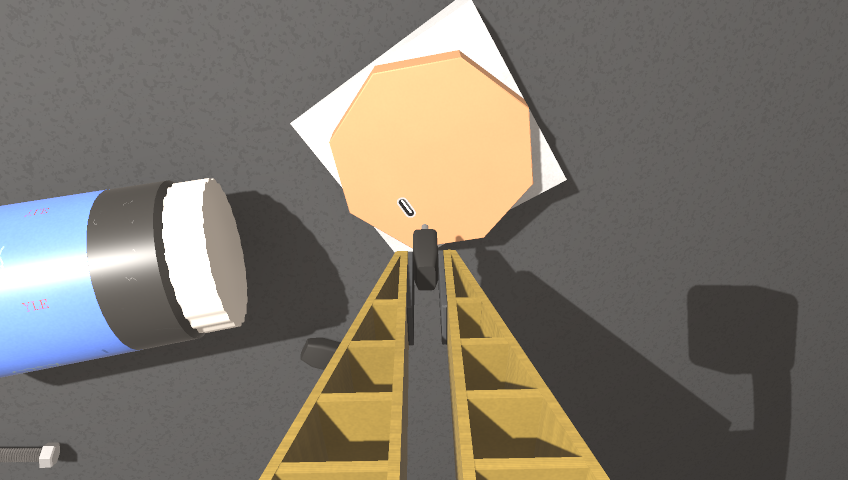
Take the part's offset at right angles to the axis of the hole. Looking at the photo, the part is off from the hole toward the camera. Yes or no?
Yes
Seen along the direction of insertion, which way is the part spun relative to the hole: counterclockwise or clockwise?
It's spun clockwise.
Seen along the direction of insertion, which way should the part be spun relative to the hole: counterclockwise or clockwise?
It should be spun counterclockwise.
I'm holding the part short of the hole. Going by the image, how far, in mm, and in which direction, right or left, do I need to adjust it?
7.0 mm, left
